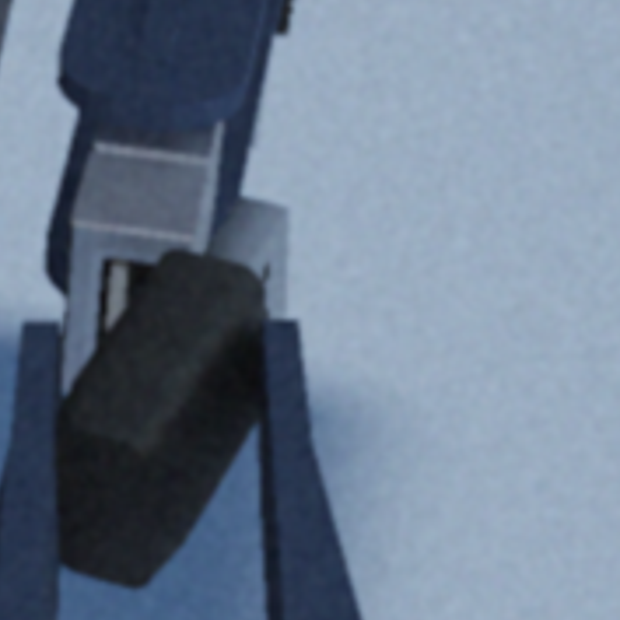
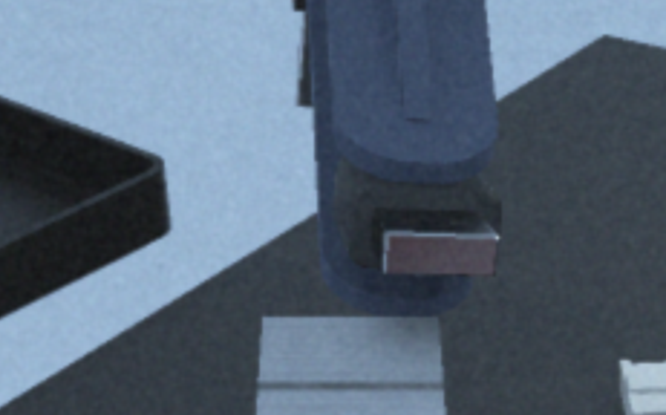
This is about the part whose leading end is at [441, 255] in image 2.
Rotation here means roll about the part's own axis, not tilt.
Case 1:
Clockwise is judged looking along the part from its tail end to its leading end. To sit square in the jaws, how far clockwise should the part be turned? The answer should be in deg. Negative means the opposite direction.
0

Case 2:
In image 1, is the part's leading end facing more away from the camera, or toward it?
away
